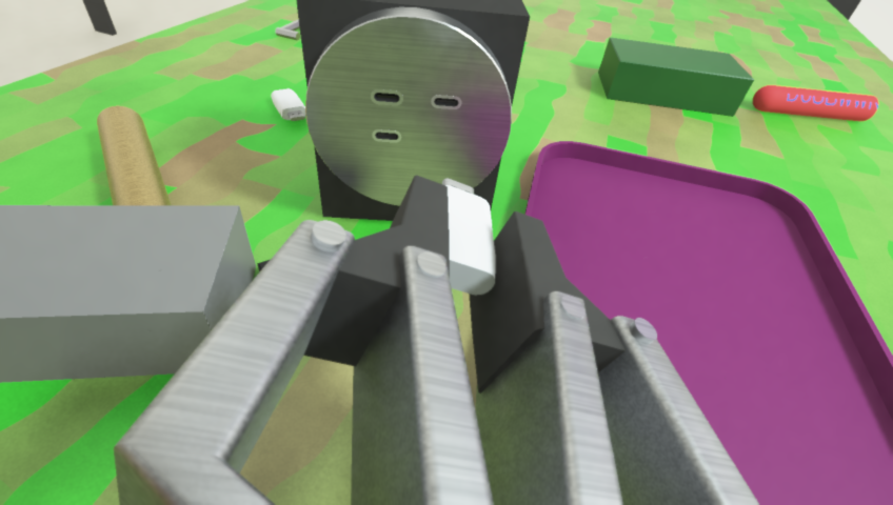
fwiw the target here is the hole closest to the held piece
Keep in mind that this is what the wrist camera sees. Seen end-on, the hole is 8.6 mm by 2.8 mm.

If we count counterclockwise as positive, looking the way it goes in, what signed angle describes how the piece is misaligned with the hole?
-19°
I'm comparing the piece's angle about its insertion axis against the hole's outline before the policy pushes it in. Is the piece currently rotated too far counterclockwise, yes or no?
No.
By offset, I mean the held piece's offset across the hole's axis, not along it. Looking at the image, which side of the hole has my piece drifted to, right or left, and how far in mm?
Right, 2.1 mm
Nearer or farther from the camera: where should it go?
farther
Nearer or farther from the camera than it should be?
nearer
